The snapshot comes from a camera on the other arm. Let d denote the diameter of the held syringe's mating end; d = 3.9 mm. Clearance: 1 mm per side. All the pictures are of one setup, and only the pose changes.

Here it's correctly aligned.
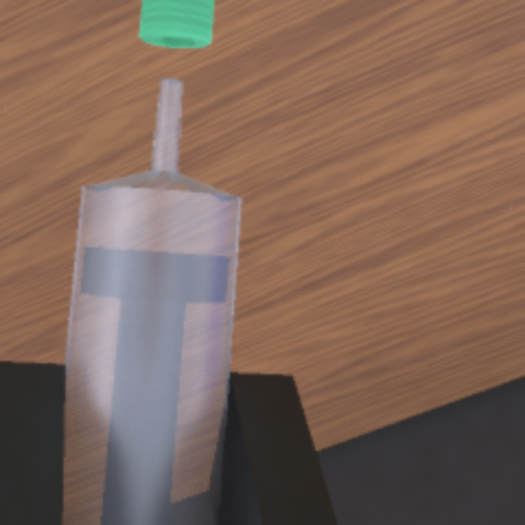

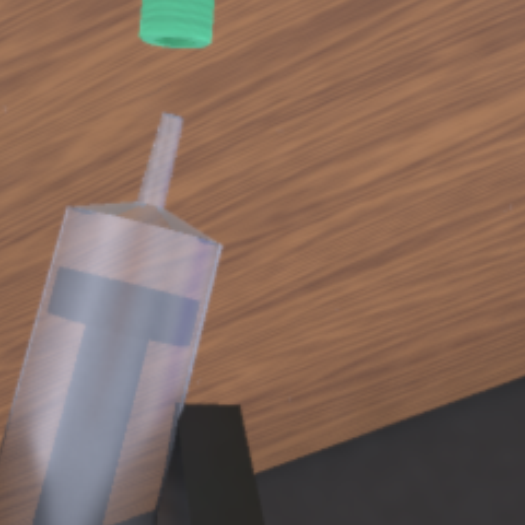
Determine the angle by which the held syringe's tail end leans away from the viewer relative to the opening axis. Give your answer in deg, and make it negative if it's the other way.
-2

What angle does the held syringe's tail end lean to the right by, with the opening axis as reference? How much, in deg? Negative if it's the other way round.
-10

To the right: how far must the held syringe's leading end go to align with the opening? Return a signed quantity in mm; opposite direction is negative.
-0.6

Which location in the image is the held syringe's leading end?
[173, 116]

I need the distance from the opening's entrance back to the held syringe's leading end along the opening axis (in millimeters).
10.4 mm

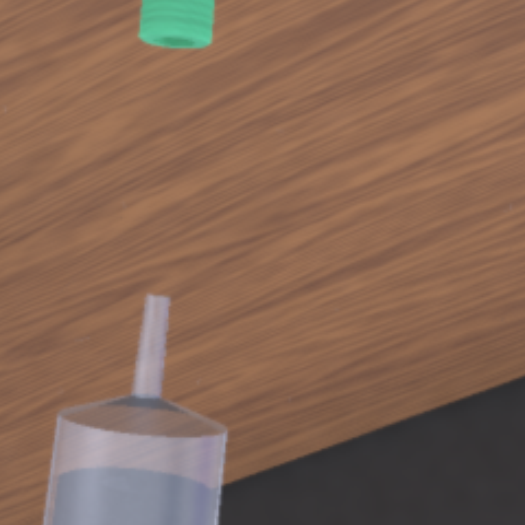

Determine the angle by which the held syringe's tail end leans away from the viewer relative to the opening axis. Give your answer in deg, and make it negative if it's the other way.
0

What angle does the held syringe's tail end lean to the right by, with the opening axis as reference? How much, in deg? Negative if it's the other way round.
-2

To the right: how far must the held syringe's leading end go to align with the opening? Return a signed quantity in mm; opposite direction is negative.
-0.6

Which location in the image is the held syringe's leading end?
[158, 295]

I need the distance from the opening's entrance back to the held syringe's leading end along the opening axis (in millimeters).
34.6 mm
